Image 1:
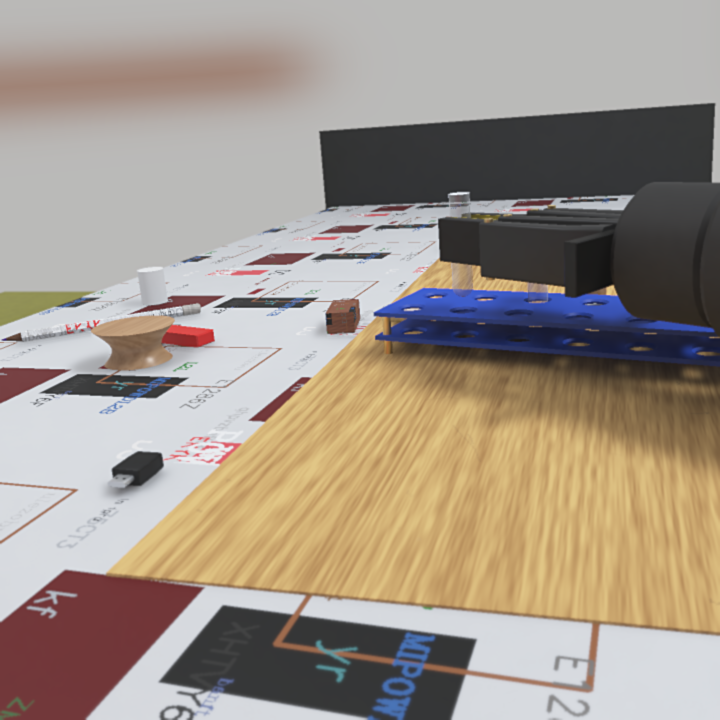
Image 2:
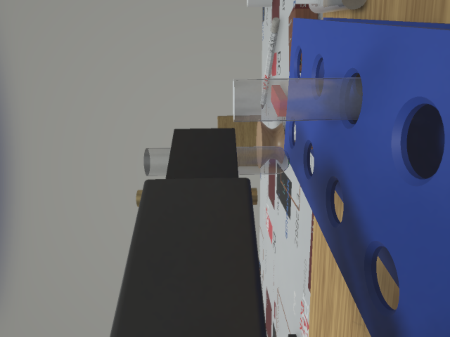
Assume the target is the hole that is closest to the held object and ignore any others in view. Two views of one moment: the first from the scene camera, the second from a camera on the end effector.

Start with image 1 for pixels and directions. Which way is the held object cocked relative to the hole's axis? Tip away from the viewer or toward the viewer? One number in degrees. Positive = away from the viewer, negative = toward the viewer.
0

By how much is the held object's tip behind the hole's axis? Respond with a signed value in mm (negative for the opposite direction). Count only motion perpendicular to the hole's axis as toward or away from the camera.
0
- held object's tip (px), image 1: [463, 296]
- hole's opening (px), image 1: [463, 309]
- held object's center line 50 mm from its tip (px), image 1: [459, 208]
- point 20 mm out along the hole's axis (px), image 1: [462, 275]
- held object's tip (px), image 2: [289, 160]
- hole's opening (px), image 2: [308, 159]
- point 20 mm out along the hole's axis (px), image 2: [259, 160]
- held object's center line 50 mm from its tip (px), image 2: [167, 161]
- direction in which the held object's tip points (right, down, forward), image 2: [1.00, -0.01, 0.01]
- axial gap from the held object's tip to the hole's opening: 8 mm
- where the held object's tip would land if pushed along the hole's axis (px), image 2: [308, 159]
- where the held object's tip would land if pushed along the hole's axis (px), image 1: [463, 309]

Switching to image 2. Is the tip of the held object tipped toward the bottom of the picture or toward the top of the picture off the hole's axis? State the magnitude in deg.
0°
